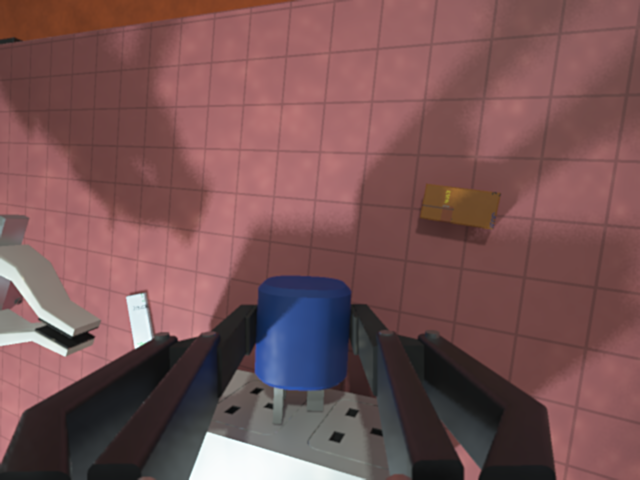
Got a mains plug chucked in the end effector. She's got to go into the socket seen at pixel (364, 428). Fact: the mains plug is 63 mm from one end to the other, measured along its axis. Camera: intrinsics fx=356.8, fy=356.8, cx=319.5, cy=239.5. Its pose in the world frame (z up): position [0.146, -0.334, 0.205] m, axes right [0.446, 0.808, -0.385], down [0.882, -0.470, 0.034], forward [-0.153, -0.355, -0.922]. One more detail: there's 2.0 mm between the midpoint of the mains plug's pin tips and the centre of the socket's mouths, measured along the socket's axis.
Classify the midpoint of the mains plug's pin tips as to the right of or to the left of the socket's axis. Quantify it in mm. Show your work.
Tip at x=299, y=408, socket at x=364, y=428
Gap along the axis ≈ 2.0 mm
Pushed straight in, it lands at x=299, y=412
Its miss has a component of 65.7 px to the left
Scale that way ≈ 2.12 px/mm
Offset = 65.7 / 2.12 = 31.0 mm
=> Left, 31.0 mm
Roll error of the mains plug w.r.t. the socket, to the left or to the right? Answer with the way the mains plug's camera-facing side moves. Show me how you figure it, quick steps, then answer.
Across its tip, its midline runs from x=276, y=407 to x=322, y=409
Matched to the socket, that would run from x=278, y=402 to x=321, y=414
So it's rolled about 23° to the right
=> Right
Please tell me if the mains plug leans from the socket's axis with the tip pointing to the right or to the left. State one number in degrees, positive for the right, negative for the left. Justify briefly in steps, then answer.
Tip at x=299, y=408
50 mm back along its center line: x=304, y=308
If it were straight, that would be at x=300, y=307
The difference has a component of 3.4 px to the right
At about 2.06 px/mm, that's 3.4 / 2.06 = 1.7 mm
Its rear end leans asin(1.7 / 50) = 2° that way, so its tip points to the left
=> -2
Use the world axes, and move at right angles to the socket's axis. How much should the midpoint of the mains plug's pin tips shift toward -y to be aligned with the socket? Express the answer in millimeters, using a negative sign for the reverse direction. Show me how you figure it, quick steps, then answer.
Move to the right ≈ 31.0 mm, along [0.47, 0.81, -0.35]
Move away from the viewer ≈ -11.9 mm, along [-0.17, -0.30, -0.94]
y: 31.0 × 0.81 + -11.9 × -0.3 = 28.7 mm
=> -28.7
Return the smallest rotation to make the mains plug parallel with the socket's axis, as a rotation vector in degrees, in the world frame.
[0, 0, 2]
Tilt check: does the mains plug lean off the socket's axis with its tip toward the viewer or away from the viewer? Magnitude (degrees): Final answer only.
Away, 1°
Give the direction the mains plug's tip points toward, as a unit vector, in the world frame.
[0.85, -0.53, 0.00]
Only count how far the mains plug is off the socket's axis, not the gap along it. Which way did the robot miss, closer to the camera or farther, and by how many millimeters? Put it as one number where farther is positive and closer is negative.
+11.9 mm
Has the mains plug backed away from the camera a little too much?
Yes
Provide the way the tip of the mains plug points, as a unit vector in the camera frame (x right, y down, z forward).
[-0.05, 1.00, 0.06]
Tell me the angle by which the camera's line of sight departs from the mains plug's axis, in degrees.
61°
